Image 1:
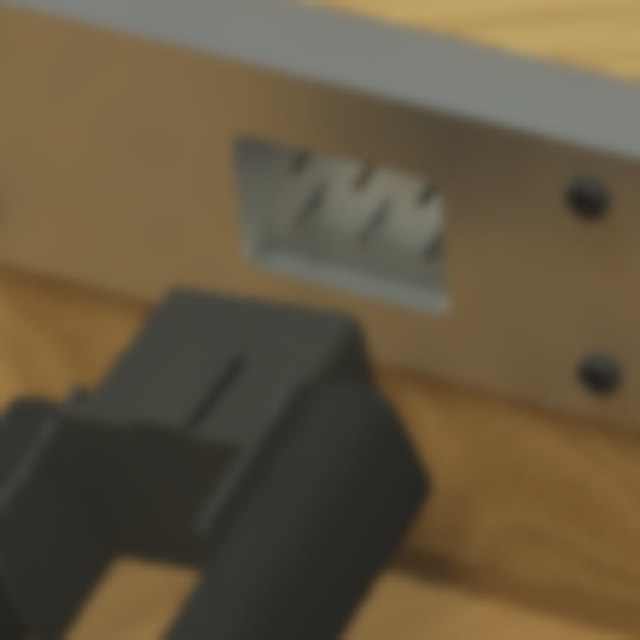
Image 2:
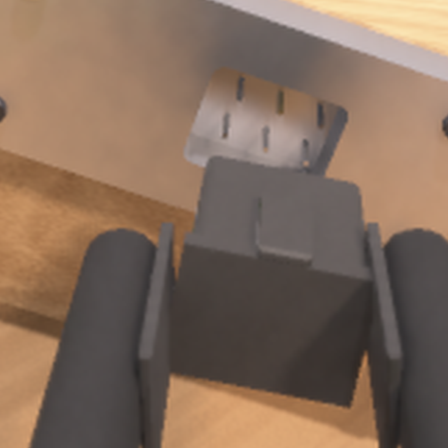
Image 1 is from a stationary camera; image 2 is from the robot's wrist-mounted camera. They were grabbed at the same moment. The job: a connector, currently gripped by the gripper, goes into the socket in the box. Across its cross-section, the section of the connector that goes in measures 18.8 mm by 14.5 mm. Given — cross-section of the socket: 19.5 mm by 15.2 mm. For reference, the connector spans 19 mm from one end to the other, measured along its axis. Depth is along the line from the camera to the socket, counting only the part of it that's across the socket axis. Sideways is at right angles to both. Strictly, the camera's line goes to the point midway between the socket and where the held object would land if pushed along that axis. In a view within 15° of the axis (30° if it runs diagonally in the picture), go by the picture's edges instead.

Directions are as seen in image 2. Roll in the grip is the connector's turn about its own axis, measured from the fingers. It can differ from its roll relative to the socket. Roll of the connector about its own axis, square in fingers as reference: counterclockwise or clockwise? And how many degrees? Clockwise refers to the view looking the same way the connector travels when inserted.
Clockwise, 11°

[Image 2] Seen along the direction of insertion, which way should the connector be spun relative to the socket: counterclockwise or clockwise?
It should be spun clockwise.

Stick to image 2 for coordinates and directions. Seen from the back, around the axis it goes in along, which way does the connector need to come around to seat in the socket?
Clockwise

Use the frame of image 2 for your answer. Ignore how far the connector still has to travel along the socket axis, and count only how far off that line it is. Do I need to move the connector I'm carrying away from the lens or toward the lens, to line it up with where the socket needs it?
I need to move it toward the lens.

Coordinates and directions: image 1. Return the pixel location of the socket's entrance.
[339, 224]

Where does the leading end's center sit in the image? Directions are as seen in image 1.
[280, 364]

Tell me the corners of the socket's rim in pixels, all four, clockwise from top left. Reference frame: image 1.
[230, 131], [438, 183], [449, 318], [243, 265]

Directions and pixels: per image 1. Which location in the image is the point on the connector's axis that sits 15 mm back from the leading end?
[198, 474]

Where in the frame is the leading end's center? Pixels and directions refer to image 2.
[273, 221]

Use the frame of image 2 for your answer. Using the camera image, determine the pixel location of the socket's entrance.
[265, 134]

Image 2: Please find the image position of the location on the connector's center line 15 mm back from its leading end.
[269, 302]

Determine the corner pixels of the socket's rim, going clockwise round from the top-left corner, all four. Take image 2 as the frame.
[216, 63], [352, 109], [312, 203], [180, 159]

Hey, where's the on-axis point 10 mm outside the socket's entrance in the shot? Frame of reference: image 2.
[264, 174]

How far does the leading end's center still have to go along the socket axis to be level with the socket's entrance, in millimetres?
16.3 mm

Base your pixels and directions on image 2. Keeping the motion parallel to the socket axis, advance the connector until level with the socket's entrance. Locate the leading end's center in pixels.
[274, 150]

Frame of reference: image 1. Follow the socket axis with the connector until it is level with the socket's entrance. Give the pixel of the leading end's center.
[361, 245]

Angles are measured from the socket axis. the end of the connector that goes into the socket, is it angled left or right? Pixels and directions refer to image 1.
right

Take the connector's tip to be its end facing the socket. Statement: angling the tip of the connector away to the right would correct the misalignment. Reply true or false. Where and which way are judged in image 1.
false
